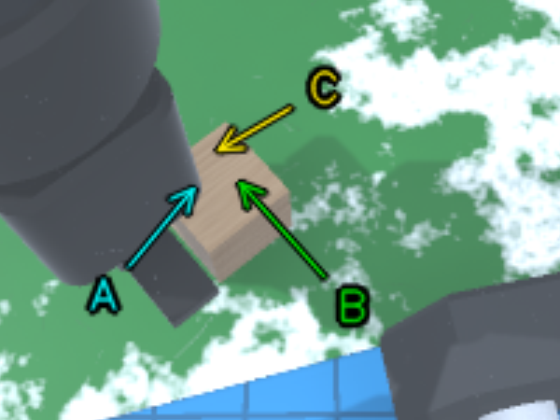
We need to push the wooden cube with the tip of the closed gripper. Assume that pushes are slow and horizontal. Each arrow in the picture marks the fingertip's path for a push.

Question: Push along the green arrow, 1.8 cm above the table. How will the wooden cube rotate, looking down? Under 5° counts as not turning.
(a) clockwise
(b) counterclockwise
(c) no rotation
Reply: b
